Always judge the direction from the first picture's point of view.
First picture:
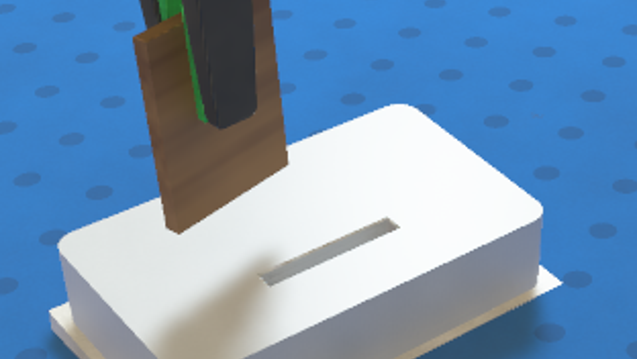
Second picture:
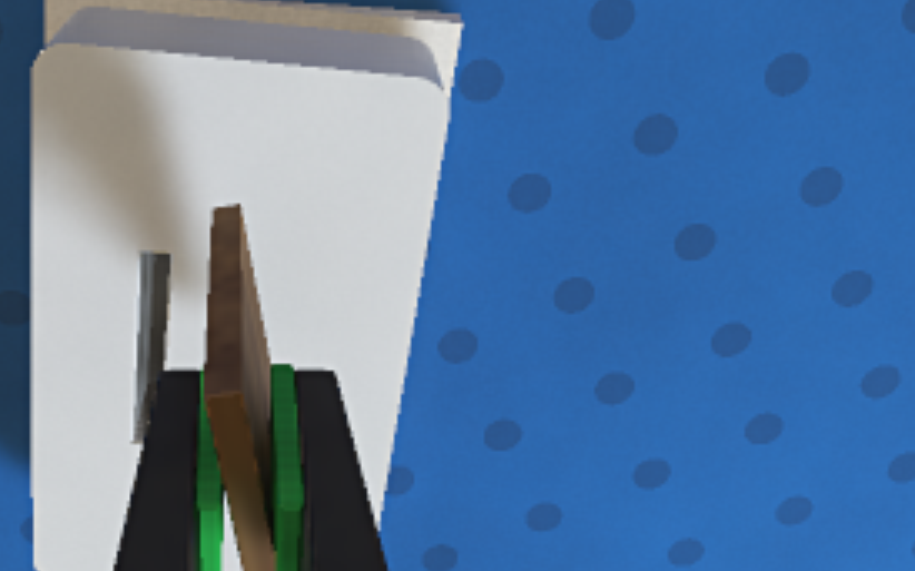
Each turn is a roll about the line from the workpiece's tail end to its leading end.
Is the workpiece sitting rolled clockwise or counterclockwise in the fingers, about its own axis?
Counterclockwise
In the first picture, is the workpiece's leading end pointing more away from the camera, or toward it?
Away
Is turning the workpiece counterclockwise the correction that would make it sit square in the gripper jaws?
No
